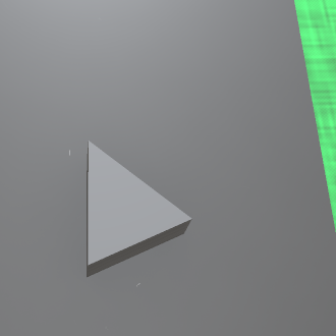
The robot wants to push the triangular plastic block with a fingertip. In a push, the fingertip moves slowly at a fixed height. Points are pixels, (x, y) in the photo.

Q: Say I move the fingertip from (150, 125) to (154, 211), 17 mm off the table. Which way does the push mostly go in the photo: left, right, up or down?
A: down

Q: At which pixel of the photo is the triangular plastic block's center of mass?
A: (120, 214)

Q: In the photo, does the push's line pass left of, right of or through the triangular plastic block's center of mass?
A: Right of it

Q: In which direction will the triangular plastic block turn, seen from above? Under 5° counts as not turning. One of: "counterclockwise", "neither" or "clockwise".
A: clockwise
